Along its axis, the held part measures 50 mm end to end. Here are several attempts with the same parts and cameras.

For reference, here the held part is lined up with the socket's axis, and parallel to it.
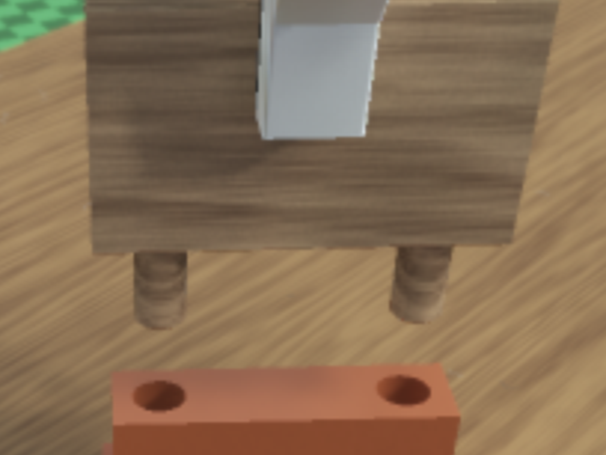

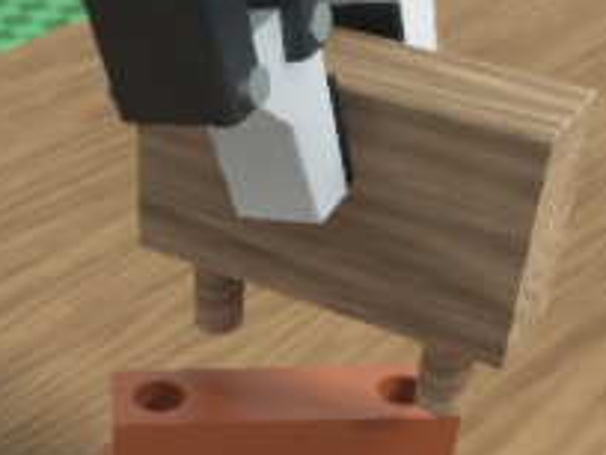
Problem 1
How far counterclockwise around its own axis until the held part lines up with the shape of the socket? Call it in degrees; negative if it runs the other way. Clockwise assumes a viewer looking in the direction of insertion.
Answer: 35.3

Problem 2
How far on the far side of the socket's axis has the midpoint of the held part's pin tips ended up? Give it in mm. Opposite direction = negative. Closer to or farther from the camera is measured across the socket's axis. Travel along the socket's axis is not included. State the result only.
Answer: 1.6

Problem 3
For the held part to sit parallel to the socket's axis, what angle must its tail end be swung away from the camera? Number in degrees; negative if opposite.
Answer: 4.2

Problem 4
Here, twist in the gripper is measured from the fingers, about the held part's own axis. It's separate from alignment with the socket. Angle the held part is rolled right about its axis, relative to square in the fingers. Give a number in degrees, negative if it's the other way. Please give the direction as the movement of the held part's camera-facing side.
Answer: -1.3
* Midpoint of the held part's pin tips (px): x=325, y=361
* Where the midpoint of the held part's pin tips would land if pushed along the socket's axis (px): x=322, y=390

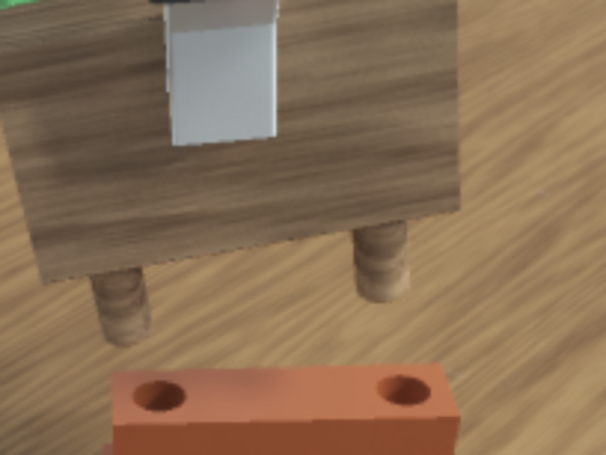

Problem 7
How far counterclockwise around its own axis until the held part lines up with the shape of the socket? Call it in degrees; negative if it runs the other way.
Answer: 0.0

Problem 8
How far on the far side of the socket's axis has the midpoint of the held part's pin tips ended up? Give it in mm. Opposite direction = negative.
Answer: -0.8

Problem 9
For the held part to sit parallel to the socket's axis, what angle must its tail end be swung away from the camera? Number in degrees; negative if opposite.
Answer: 1.5

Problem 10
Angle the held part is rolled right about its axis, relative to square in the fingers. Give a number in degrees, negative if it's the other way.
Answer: 0.0
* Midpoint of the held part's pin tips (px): x=254, y=312
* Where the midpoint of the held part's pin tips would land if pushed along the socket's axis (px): x=249, y=394

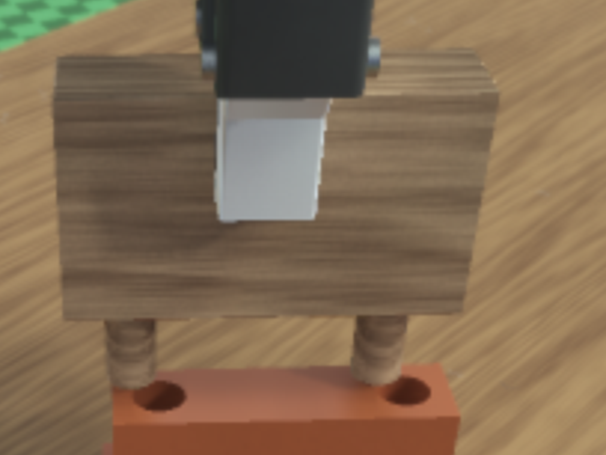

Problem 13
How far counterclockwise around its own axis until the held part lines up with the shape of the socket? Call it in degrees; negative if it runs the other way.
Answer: 0.9

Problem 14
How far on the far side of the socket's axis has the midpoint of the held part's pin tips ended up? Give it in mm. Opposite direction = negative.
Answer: 1.7

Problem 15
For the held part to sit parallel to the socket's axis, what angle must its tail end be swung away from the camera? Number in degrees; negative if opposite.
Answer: -0.4

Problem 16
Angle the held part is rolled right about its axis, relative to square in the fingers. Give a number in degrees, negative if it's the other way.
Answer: 0.0
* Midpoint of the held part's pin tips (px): x=252, y=376
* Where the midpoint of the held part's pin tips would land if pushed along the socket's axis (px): x=252, y=385
